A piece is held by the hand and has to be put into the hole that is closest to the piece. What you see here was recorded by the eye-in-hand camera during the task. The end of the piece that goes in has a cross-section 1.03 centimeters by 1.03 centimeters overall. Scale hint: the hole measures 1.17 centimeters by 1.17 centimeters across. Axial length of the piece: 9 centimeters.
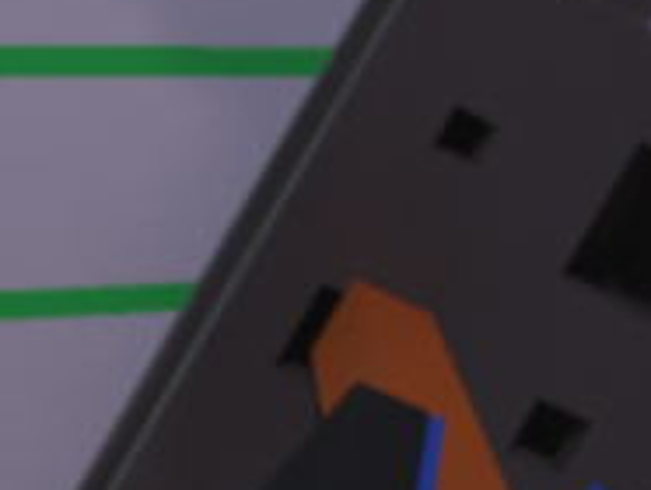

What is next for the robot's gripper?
Move the piece 3.6 mm left and 0.6 mm farther from the camera. Then slide it straight in.
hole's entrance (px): [342, 345]
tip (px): [371, 333]
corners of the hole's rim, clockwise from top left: [322, 282], [410, 323], [362, 406], [272, 367]
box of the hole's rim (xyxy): [272, 282, 410, 406]
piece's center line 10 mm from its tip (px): [381, 363]
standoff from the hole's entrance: 0.2 mm
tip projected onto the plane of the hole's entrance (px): [371, 333]
